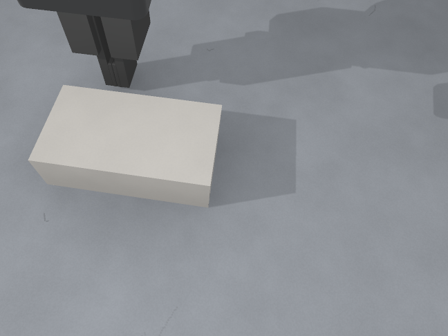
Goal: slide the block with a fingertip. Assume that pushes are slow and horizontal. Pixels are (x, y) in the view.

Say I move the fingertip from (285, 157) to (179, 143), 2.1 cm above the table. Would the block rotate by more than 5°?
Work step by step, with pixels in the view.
In the view, it goes mostly left.
The center of mass is at (134, 144). Projected to the push's height, it's at (132, 137).
The push's line passes through the center of mass.
Pushing left, through the center of mass, slides it with almost no turn.
Answer: No.
